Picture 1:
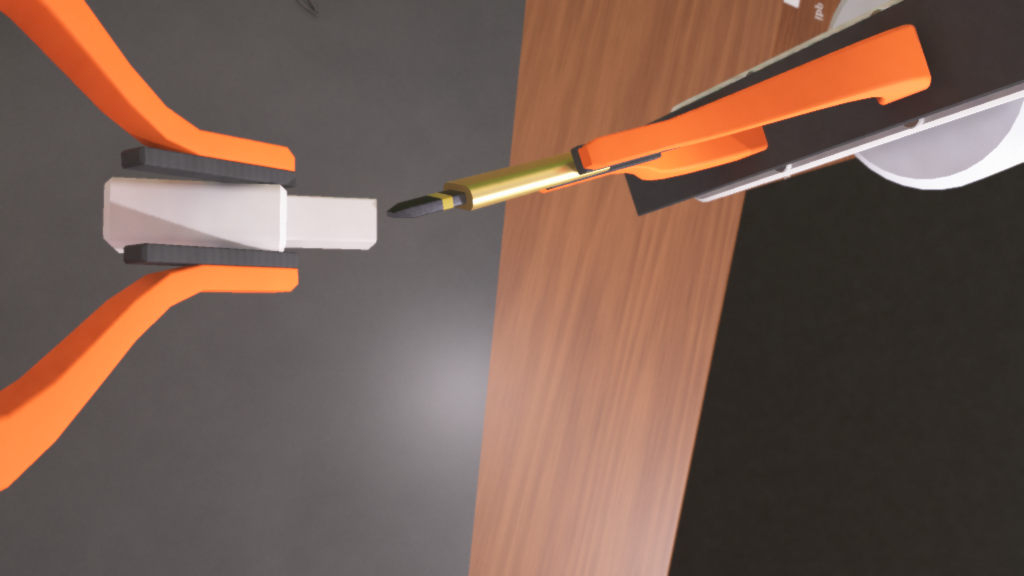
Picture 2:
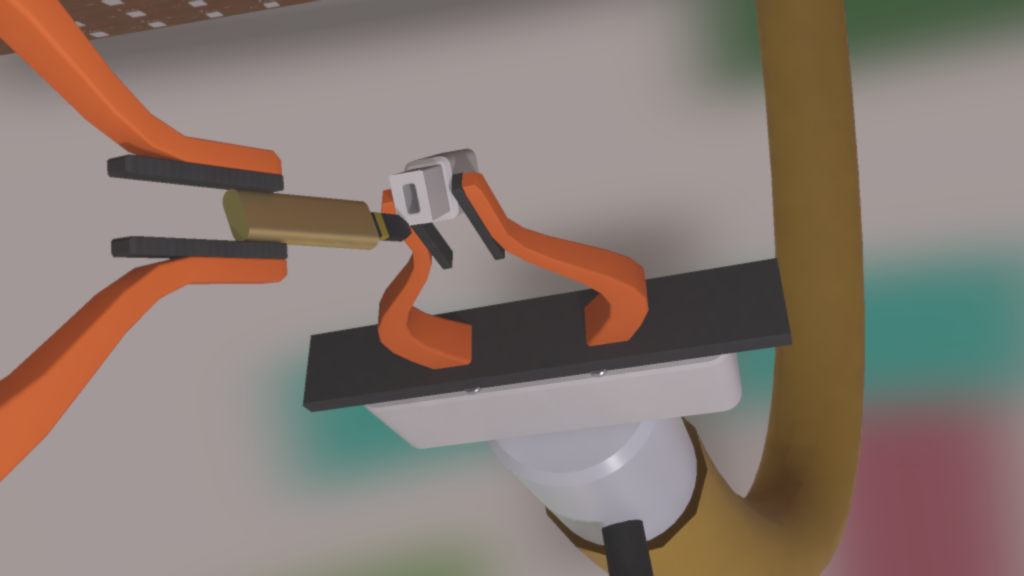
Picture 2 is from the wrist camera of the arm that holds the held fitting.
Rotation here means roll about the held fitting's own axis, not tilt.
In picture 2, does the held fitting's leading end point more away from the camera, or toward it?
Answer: Away

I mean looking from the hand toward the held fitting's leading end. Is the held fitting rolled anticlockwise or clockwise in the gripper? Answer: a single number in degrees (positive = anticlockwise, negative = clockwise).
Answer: 21

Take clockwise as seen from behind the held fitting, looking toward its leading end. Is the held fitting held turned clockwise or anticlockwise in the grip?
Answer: Anticlockwise
